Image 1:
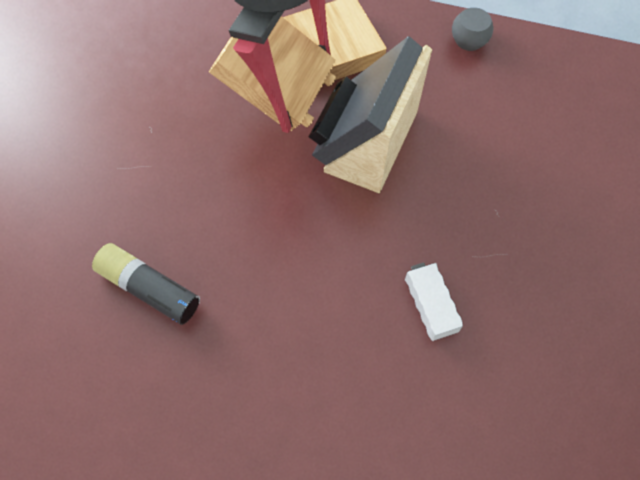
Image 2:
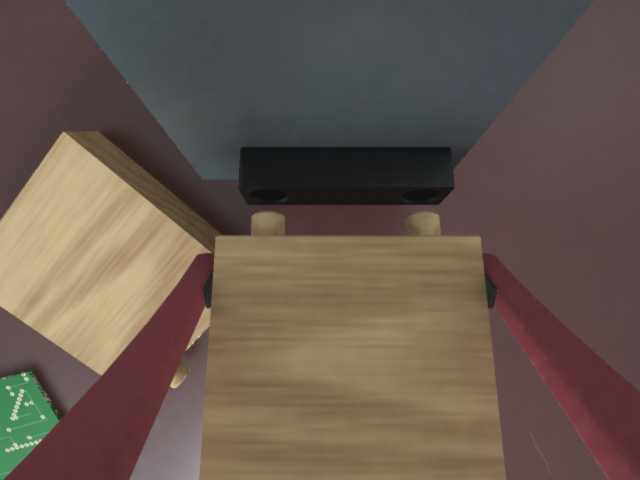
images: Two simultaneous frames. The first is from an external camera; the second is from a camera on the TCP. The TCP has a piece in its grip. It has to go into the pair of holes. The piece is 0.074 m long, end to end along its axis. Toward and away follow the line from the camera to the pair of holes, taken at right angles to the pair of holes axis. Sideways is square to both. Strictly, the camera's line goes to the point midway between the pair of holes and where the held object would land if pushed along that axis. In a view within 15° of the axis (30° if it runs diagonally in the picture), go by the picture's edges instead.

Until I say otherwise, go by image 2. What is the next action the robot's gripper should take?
It's lined up and straight, so slide it straight in.

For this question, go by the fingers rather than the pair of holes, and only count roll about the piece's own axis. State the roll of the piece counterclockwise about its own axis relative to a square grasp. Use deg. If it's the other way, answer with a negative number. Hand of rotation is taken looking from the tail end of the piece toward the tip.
0.0
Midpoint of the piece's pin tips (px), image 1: x=321, y=101
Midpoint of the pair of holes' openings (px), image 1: x=327, y=106
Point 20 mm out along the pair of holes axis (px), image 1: x=304, y=88
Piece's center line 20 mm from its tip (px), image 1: x=298, y=84
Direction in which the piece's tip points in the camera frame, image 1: [0.78, 0.54, 0.31]
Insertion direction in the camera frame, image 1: [0.78, 0.54, 0.31]
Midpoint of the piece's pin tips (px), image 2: x=345, y=215
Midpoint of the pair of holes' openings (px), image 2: x=344, y=196
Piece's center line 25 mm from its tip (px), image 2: x=346, y=317
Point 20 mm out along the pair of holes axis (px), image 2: x=346, y=275
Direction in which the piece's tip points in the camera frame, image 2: [0.00, -0.97, 0.24]
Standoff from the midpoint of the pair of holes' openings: 5 mm
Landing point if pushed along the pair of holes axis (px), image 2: x=344, y=196
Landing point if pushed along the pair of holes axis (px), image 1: x=327, y=106
